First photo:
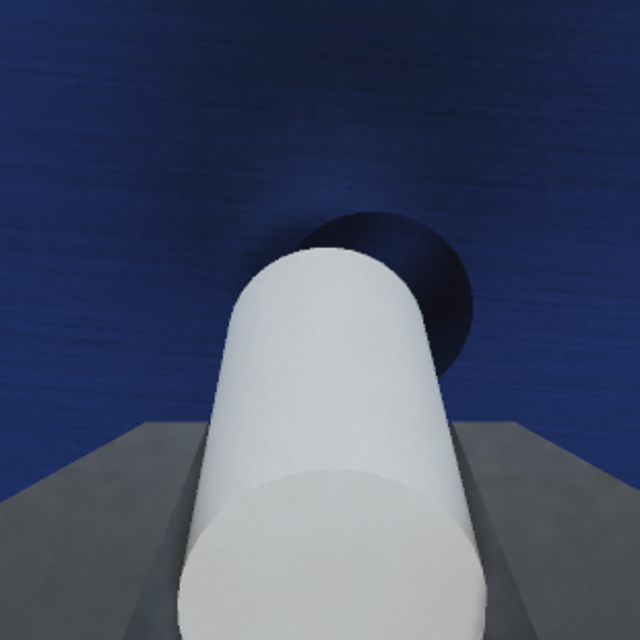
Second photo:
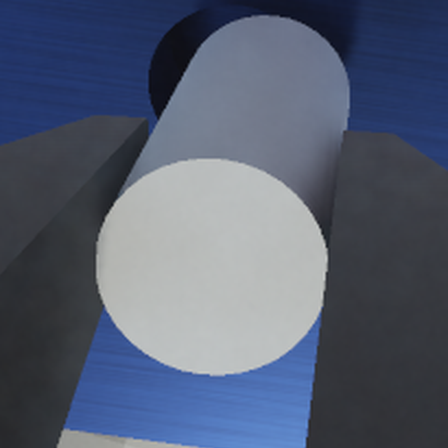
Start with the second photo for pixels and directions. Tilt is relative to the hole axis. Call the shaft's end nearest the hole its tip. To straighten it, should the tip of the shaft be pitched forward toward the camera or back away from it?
The tip should be pitched forward toward the camera.
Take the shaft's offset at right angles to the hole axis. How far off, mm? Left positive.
-3.7 mm
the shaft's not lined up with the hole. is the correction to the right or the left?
to the left
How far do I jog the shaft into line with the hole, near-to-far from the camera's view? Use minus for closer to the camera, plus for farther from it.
+2.1 mm
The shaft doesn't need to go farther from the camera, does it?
Yes, it does.
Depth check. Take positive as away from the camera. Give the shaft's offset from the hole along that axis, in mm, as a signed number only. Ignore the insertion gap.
-2.1
